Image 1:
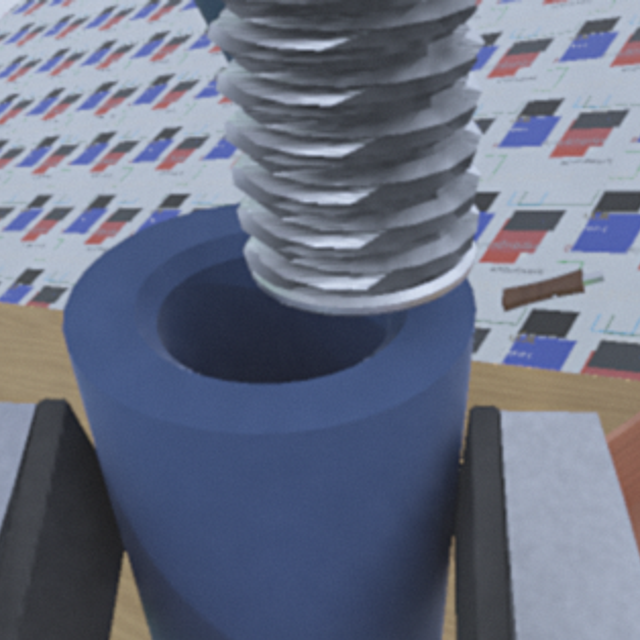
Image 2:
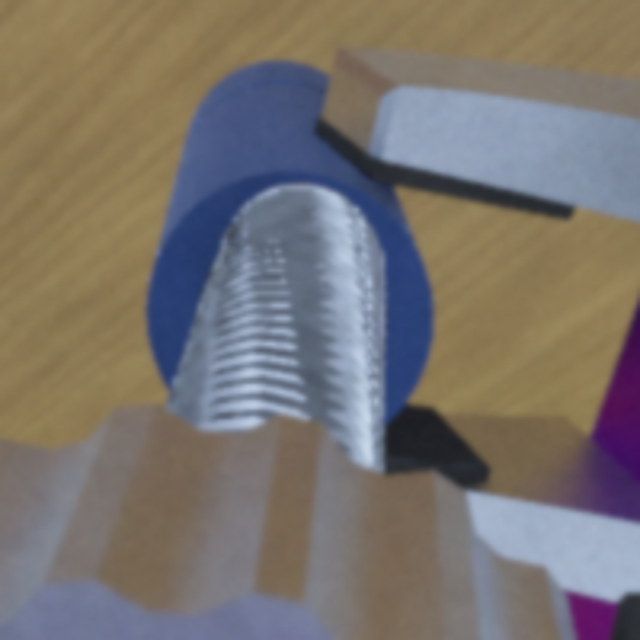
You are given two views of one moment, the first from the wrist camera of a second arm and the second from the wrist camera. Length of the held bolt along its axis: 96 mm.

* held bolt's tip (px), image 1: [363, 261]
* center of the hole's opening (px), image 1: [273, 298]
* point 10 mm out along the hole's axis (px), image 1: [262, 161]
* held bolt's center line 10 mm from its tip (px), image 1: [352, 112]
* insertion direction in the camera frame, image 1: [-0.03, 0.70, 0.71]
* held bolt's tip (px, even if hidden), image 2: [302, 266]
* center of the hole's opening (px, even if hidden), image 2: [291, 323]
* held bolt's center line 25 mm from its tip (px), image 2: [286, 360]
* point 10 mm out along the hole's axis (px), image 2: [293, 354]
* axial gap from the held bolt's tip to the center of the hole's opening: 2.9 mm
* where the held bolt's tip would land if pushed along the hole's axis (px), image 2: [301, 259]
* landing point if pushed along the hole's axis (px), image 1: [363, 297]

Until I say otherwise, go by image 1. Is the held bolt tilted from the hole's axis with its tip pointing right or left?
right

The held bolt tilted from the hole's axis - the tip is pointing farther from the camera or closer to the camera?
closer

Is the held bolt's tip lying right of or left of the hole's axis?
right

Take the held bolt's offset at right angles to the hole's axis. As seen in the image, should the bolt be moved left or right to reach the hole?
Left
